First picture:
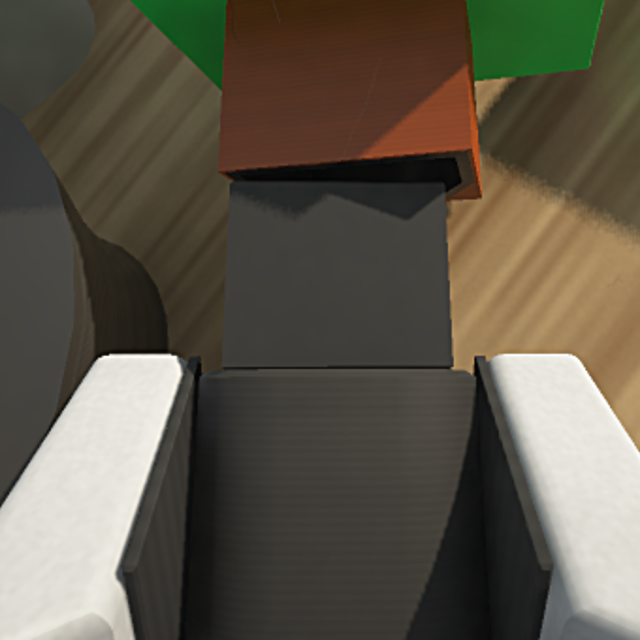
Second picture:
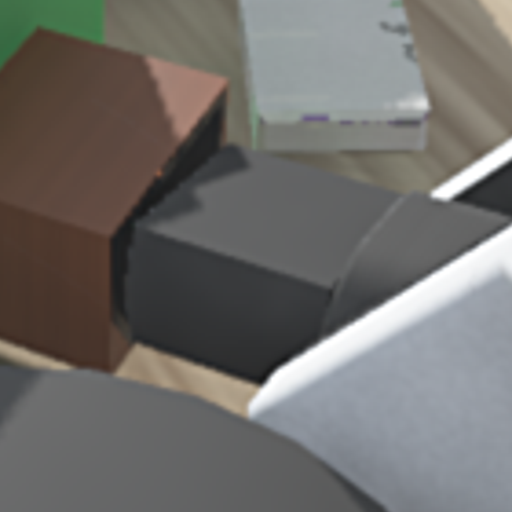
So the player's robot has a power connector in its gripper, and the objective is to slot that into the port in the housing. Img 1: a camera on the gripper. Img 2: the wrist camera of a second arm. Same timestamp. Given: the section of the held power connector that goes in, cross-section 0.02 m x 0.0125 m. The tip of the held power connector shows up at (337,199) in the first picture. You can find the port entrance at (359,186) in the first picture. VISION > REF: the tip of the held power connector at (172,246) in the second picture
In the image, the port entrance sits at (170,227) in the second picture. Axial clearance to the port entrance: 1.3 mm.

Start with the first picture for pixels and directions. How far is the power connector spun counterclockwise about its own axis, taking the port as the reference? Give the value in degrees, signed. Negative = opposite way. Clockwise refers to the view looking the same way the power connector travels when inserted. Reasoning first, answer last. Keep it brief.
Across its tip, its midline runs from (239,199) to (434,199)
Matched to the port, that would run from (246,206) to (435,191)
So it's rolled about 15° clockwise
So: -15
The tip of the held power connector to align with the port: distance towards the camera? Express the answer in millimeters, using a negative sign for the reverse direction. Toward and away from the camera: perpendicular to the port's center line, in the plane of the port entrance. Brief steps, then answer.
The first picture: tip at (337,199), port at (359,186)
The second picture: tip at (172,246), port at (170,227)
Let g be the gap along the axis, d the offset away from the first picture's camera, and s the offset to the right in the first picture
s ≈ -2.2 mm
In the first picture it looks 1.3 mm out along the axis: 0.96 g + 0.29 d + 0.01 s = 1.3
In the second picture it looks 1.5 mm across the axis (down is positive): 0.87 d - 0.49 s = 1.5
Solving: g = 1.2 mm, d = 0.5 mm
So: 0.5
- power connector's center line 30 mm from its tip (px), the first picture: (337,520)
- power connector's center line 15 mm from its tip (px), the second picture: (339,300)
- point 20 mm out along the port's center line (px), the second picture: (392,298)
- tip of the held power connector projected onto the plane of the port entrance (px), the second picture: (159,241)
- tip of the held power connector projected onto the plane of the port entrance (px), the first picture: (337,187)
